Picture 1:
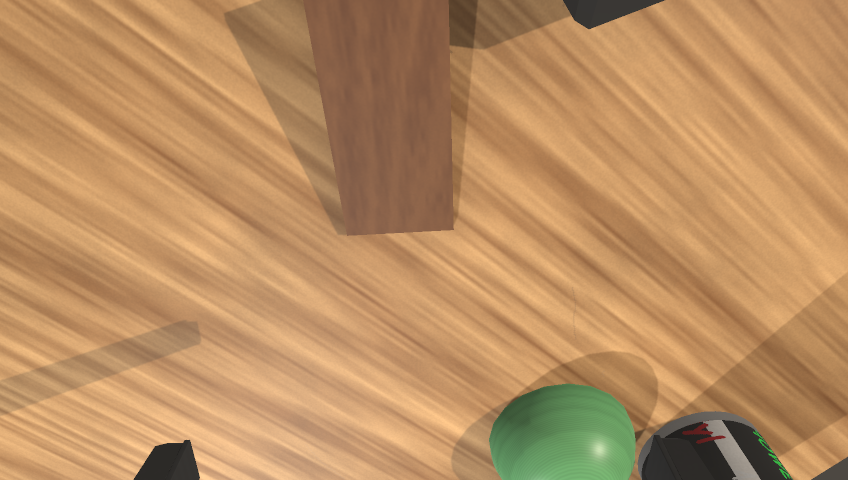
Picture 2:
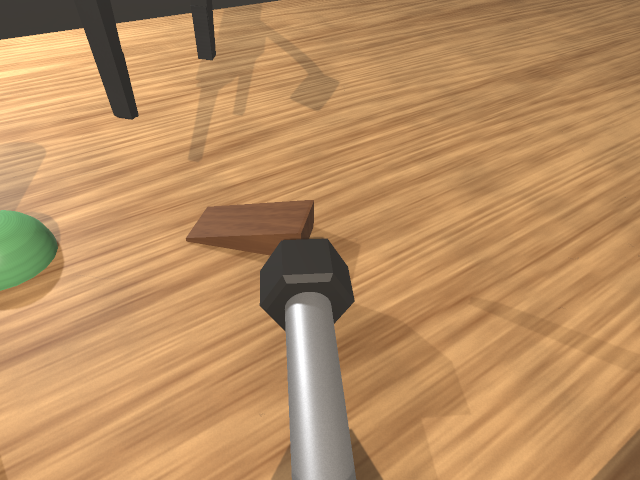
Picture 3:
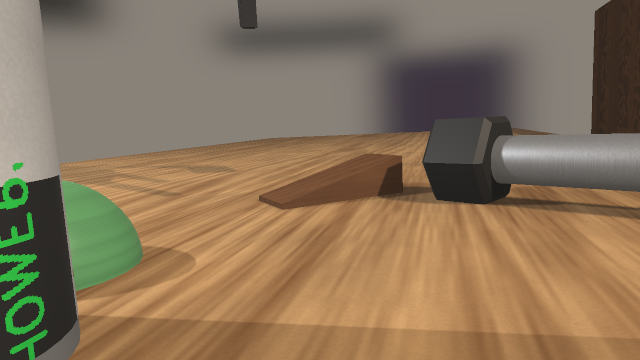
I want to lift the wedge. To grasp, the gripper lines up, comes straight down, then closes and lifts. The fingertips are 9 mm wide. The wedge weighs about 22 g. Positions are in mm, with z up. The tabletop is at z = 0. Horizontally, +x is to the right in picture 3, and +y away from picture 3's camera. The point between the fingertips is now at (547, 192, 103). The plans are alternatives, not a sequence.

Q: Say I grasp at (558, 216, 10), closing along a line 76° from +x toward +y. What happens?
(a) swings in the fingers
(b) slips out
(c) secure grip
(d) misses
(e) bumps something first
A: b

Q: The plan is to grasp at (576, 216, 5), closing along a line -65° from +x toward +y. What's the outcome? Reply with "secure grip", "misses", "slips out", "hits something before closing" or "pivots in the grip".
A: secure grip

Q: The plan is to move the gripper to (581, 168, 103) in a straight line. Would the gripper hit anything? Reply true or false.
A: false

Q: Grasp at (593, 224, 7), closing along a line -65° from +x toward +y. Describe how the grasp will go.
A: It's held firmly, and lifts cleanly.

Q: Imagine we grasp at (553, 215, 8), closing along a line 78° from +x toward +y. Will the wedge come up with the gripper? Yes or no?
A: No

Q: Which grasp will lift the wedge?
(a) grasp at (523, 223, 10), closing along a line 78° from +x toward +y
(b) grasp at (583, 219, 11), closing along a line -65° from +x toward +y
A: (b)
